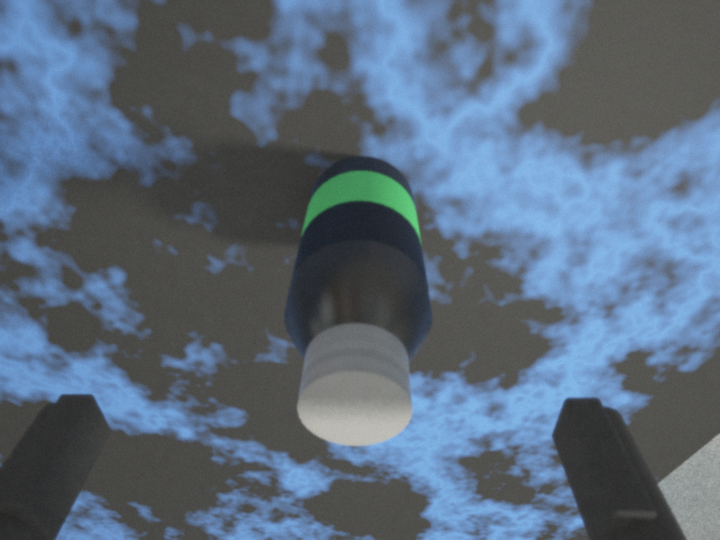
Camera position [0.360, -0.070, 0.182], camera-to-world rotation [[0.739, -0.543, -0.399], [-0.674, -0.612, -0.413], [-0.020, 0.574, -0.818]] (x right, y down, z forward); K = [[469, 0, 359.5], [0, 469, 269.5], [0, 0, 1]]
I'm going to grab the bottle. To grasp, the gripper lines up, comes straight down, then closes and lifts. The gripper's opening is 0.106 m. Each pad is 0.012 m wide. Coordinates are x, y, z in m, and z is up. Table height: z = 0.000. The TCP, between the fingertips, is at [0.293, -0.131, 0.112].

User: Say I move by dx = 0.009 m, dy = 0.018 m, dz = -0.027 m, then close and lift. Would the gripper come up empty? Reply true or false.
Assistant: true
